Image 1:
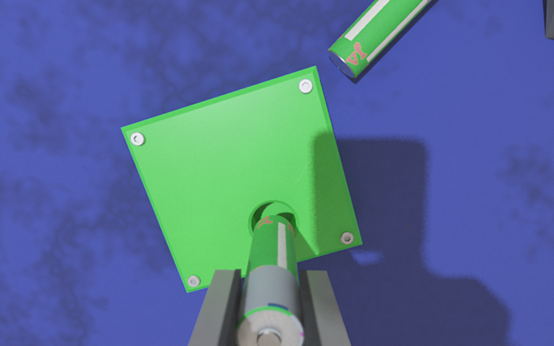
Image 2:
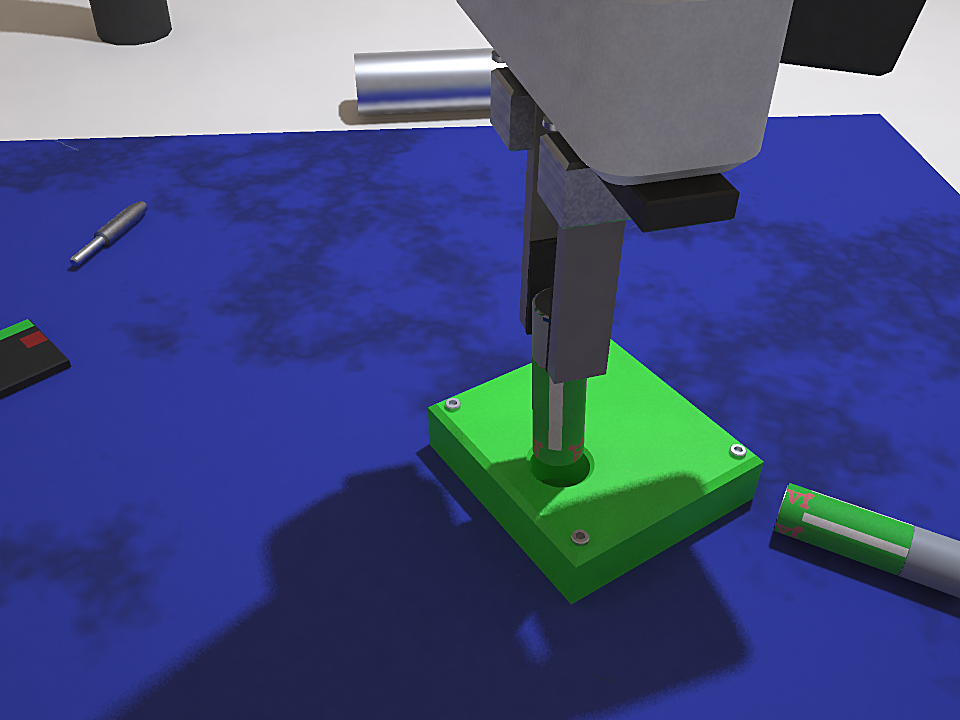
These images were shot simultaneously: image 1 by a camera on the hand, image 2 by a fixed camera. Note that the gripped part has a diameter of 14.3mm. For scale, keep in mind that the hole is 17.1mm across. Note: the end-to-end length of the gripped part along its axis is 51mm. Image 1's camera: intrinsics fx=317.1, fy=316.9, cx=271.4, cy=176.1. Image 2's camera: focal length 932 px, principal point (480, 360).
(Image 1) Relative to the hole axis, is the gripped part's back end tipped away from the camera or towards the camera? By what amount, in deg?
3 degrees away
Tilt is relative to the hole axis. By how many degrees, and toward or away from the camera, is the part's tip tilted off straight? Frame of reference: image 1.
3 degrees, toward the camera.
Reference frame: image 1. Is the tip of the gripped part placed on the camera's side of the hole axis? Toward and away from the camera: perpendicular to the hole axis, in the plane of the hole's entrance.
No
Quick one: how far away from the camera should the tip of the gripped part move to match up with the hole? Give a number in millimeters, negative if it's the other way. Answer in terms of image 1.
-1.0
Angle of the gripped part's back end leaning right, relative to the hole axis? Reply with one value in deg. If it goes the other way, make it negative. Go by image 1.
-1
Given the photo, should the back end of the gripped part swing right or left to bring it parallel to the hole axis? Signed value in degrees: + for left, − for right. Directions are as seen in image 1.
-1
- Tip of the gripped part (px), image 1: (273, 233)
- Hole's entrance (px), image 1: (273, 224)
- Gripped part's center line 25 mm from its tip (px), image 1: (271, 271)
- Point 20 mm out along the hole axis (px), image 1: (273, 248)
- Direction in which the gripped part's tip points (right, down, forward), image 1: [0.02, -0.26, 0.97]
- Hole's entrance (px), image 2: (560, 462)
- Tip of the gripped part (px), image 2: (558, 448)
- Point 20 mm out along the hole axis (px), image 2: (565, 409)
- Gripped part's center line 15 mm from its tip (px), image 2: (558, 408)
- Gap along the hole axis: 5.6 mm
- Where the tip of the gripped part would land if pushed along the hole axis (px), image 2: (556, 462)
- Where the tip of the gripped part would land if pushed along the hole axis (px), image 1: (273, 227)
